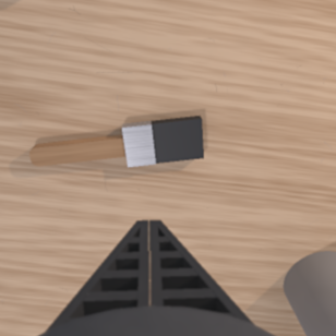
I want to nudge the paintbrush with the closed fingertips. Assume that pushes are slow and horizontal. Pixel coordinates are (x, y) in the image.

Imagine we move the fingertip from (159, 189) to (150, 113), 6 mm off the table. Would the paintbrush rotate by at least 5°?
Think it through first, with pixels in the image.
In the image, it goes mostly up.
The center of mass is at (129, 145).
The push's line passes right of the center of mass.
Pushing up, right of the center of mass, turns it counterclockwise.
Answer: Yes
